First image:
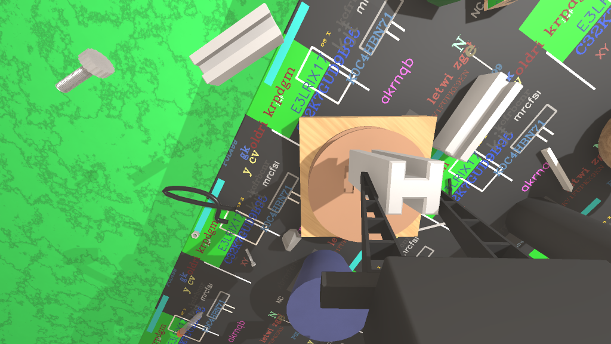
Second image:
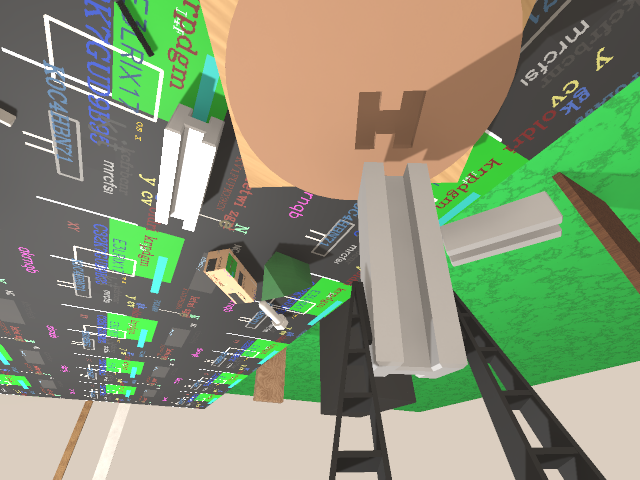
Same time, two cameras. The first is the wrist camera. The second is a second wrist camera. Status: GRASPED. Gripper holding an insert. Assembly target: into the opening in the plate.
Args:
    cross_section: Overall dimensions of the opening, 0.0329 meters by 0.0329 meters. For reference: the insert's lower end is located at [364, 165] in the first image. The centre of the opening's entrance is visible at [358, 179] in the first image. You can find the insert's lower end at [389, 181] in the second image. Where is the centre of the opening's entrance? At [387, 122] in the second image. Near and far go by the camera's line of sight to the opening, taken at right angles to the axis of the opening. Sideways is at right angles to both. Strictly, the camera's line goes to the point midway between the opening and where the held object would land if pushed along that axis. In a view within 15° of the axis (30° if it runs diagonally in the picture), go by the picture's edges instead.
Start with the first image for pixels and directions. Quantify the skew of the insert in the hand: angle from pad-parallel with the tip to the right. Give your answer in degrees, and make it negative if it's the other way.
-3
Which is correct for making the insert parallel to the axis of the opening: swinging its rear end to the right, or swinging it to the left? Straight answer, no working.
left
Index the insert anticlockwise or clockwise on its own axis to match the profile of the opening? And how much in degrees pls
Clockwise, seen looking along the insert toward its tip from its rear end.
anticlockwise, 1 degree
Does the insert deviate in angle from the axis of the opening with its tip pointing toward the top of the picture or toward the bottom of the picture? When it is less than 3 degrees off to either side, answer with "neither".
down
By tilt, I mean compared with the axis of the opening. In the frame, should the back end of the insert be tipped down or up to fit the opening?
down
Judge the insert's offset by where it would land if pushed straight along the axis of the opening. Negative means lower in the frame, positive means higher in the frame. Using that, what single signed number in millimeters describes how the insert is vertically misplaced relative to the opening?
+22.8 mm
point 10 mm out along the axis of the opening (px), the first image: [361, 182]
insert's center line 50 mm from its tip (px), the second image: [398, 264]
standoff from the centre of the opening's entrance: 21.3 mm
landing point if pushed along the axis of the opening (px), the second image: [383, 158]
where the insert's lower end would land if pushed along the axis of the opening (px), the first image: [359, 160]
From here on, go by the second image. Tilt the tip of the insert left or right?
Left
